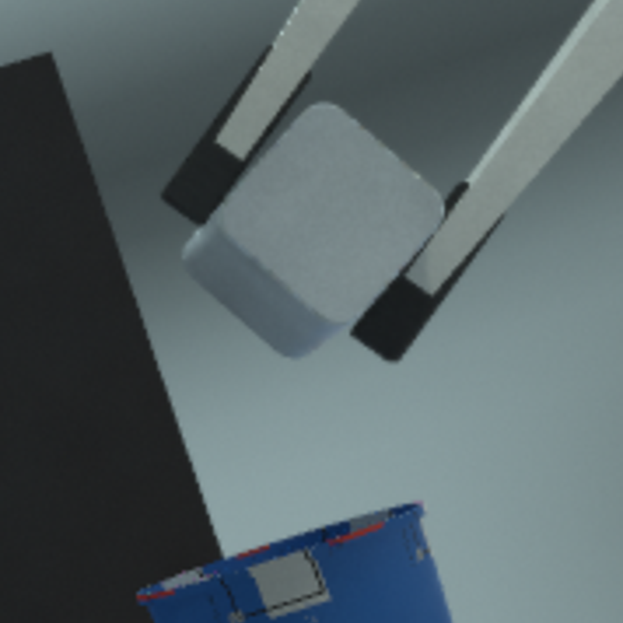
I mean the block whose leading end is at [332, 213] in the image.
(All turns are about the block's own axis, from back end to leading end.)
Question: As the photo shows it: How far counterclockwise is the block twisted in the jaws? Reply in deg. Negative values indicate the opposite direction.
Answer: -6

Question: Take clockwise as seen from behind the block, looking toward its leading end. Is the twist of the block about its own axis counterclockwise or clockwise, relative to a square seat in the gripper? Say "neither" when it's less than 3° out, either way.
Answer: counterclockwise
